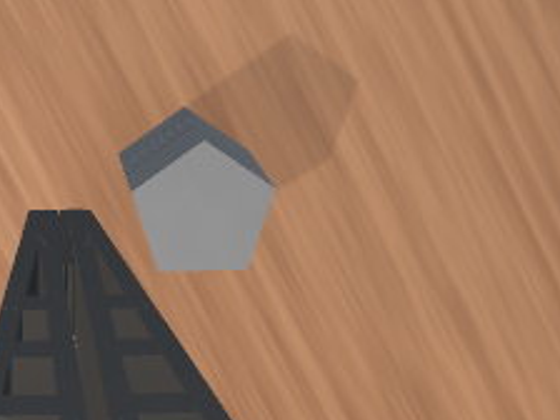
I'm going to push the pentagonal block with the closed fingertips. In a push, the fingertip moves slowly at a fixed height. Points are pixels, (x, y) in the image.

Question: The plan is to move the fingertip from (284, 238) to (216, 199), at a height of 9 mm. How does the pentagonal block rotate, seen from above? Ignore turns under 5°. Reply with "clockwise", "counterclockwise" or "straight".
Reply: straight
